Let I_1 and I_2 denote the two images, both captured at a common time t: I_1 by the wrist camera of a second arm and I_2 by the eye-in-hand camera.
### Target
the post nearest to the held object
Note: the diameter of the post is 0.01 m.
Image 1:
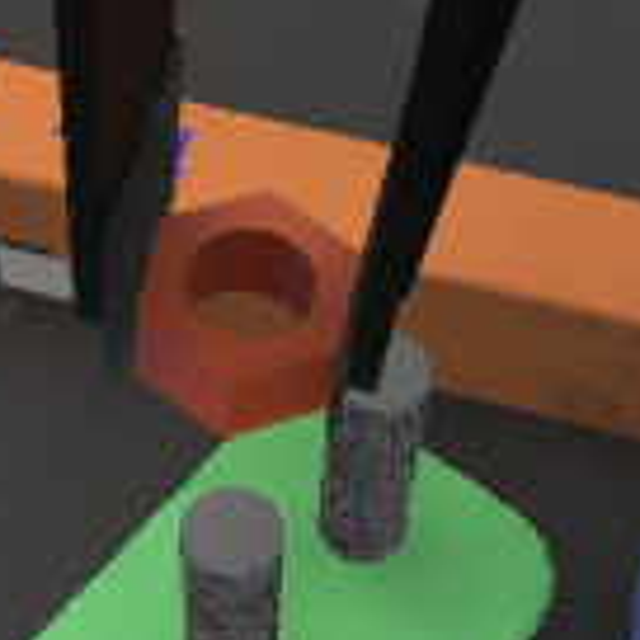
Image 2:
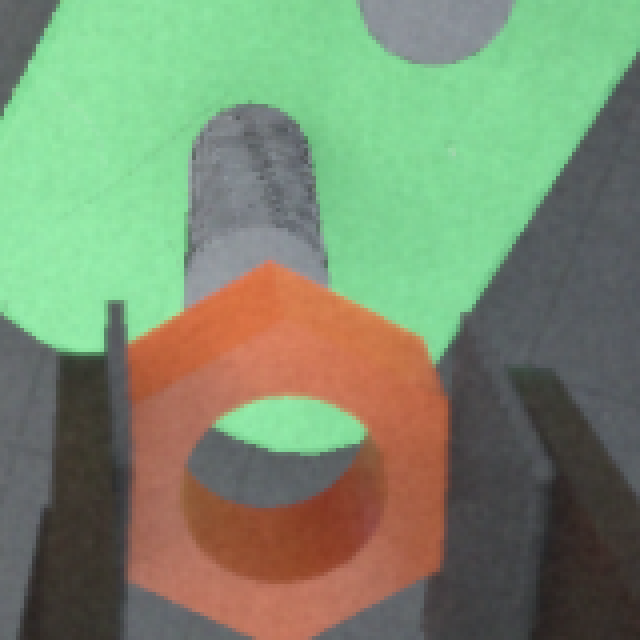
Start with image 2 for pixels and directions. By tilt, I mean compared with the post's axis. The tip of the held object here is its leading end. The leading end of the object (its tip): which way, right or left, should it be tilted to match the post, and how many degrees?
Right, 3°

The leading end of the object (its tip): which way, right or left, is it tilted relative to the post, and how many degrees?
Left, 3°

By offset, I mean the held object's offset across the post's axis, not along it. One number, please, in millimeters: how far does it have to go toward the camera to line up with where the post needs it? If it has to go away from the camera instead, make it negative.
-2.6 mm

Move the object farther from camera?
Yes
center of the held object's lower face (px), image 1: x=242, y=344
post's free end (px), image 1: x=232, y=528
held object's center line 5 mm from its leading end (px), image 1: x=247, y=309
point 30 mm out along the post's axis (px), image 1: x=233, y=342
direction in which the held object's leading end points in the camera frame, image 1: [-0.03, 0.45, 0.89]
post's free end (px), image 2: x=256, y=297
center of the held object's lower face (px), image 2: x=270, y=421
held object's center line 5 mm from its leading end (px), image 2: x=278, y=461
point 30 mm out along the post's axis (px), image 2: x=265, y=497
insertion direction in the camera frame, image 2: [0.05, -0.43, 0.90]
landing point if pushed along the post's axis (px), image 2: x=261, y=258
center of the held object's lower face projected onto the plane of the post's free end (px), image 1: x=240, y=505
